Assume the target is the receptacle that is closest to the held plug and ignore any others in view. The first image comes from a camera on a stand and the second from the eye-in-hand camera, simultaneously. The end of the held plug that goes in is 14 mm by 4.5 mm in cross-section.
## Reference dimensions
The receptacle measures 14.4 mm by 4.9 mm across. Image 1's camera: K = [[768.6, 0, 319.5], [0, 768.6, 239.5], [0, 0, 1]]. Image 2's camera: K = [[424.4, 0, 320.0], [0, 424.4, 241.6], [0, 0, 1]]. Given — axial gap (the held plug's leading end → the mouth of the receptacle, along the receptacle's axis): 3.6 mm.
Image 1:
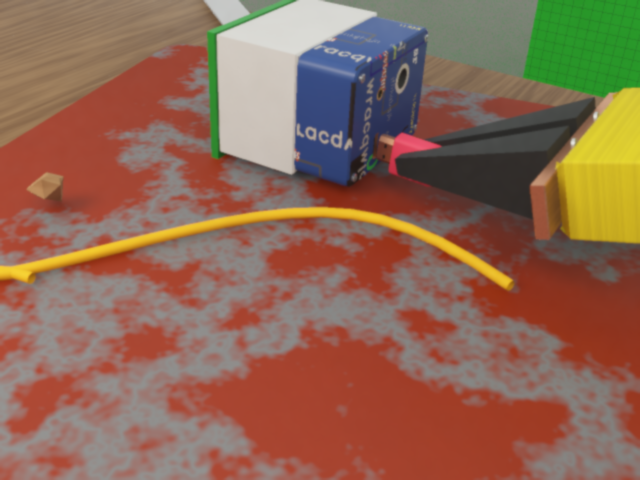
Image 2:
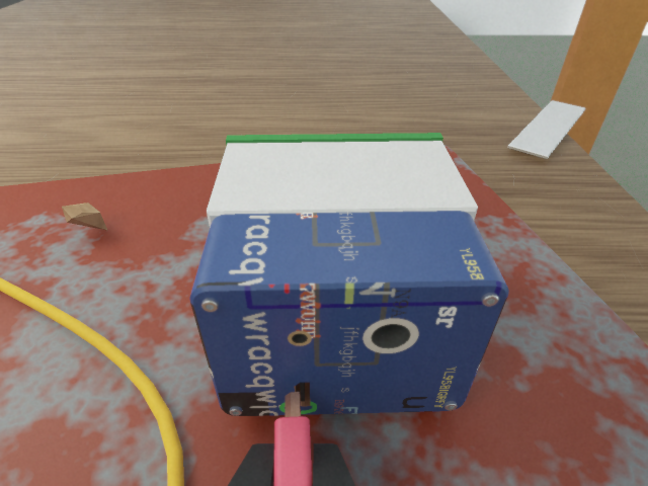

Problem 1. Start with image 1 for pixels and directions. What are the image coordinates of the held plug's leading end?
(379,147)
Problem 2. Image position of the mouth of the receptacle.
(375,146)
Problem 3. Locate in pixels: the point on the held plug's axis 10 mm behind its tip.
(396,153)
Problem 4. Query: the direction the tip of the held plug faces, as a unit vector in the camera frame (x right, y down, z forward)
[-0.87, -0.35, 0.34]
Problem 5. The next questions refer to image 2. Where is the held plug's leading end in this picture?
(292,402)
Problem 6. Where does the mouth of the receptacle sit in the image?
(302,394)
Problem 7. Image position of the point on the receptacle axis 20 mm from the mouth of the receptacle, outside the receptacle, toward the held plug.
(301,457)
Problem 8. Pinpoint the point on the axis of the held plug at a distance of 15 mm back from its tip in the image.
(293,451)
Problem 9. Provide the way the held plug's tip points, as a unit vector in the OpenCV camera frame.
[-0.06, -0.69, 0.72]
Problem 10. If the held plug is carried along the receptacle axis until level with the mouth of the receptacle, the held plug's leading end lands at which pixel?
(293,391)
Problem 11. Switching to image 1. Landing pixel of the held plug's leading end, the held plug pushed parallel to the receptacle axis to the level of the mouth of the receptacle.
(372,145)
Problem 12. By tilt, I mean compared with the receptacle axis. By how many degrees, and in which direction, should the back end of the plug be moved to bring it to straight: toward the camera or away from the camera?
3.7°, toward the camera
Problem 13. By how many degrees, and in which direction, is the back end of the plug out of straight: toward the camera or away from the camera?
3.7°, away from the camera
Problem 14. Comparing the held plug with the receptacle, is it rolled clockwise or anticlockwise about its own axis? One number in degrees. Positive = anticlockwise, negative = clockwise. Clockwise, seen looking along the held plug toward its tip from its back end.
0.0
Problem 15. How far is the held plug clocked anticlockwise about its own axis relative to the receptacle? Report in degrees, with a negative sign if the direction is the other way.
0.0
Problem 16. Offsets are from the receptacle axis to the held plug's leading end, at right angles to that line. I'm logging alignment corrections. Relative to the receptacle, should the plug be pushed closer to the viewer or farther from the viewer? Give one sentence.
It should be pushed farther from the viewer.
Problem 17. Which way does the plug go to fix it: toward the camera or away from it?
Away from the camera, 3.4 mm.
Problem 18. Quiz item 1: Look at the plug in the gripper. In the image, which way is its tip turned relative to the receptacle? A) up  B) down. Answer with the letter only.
A
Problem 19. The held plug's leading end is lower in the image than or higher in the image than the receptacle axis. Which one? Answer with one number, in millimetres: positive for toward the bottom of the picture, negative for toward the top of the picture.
-0.2
